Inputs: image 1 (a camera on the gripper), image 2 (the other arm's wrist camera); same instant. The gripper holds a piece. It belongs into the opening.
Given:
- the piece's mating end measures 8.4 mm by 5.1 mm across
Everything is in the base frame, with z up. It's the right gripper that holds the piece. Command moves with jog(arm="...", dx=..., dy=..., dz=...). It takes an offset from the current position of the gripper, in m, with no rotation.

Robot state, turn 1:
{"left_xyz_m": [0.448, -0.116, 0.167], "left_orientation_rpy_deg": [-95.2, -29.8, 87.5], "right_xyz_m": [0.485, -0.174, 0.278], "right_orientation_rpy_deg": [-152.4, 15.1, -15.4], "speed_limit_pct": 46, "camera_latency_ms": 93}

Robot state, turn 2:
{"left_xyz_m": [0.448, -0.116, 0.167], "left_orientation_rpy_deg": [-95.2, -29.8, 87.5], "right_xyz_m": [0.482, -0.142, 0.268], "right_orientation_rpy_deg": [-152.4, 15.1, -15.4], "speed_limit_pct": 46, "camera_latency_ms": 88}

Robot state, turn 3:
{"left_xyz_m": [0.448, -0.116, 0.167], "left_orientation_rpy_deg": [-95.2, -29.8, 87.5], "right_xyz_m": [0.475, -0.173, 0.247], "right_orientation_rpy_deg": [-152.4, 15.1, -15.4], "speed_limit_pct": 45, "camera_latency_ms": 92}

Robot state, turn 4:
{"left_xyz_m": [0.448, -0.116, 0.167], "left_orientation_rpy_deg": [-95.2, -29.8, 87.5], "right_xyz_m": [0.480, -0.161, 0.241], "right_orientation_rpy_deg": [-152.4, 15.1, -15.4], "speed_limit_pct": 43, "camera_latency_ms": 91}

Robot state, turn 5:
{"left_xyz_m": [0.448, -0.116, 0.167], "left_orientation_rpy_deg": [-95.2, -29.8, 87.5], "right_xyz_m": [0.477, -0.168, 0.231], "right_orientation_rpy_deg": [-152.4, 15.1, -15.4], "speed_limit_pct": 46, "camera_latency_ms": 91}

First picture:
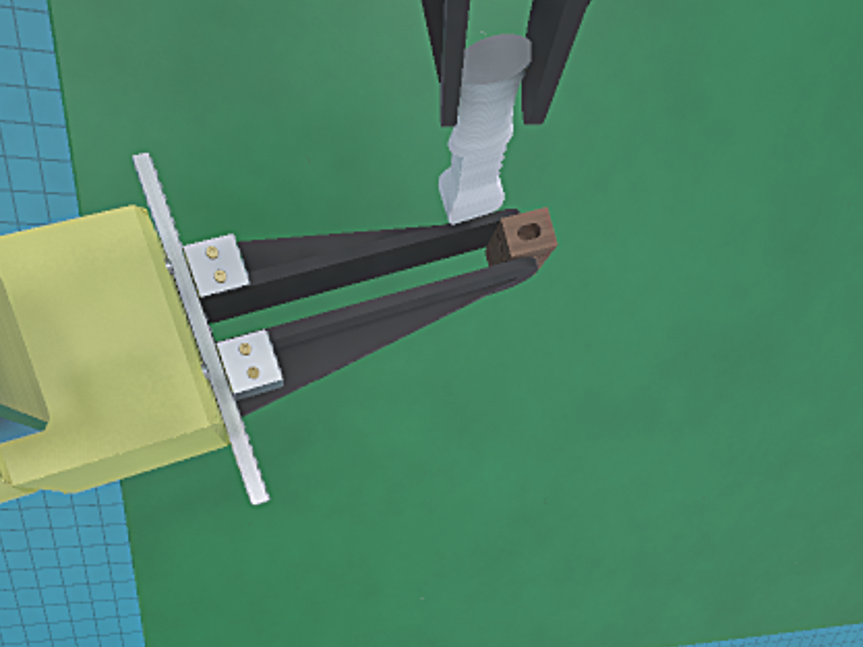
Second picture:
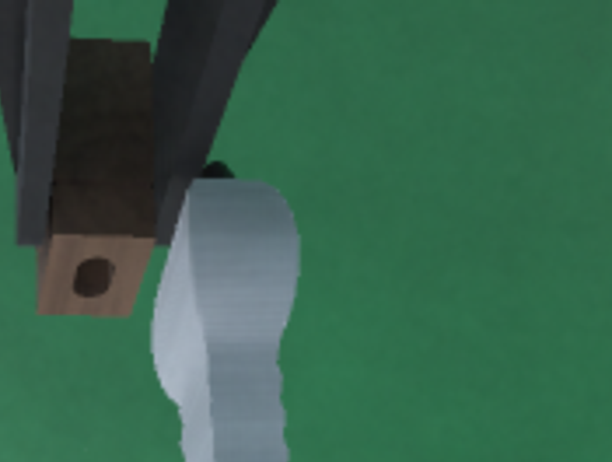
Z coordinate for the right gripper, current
0.231 m
